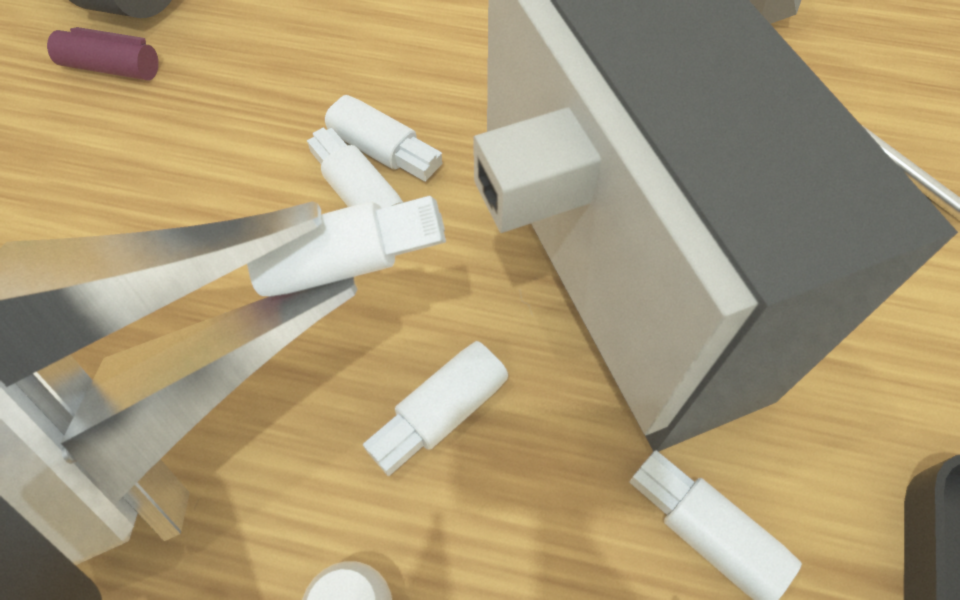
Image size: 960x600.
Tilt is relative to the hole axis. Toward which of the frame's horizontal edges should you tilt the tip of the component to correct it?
Toward the top edge

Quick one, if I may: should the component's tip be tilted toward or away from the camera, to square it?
Away

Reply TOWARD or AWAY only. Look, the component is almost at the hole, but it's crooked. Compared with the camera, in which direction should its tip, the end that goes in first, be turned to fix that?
AWAY

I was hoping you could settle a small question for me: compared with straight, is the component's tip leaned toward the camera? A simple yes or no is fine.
Yes

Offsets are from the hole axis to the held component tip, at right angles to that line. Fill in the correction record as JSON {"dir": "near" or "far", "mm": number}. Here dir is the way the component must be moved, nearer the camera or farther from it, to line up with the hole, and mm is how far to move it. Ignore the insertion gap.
{"dir": "near", "mm": 3.0}

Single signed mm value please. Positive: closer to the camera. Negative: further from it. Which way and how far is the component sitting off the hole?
-3.0

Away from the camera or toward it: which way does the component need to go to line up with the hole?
toward

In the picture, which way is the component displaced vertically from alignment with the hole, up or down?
Down

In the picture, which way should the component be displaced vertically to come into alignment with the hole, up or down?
Up

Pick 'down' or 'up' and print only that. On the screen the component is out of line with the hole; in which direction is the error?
down
